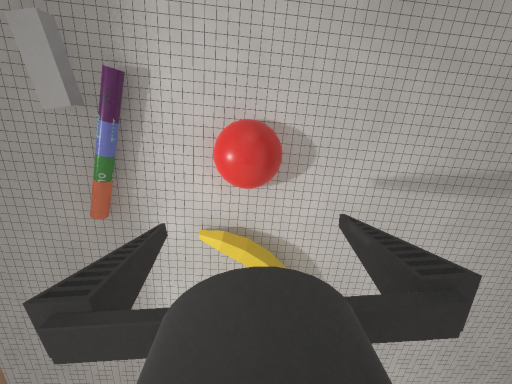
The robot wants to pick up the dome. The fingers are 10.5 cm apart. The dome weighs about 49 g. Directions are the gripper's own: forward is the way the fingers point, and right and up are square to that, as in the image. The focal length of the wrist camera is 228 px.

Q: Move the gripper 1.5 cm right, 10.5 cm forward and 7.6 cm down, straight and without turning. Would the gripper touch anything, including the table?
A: Yes

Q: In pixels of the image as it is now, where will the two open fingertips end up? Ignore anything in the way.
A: (221, 242) and (312, 237)
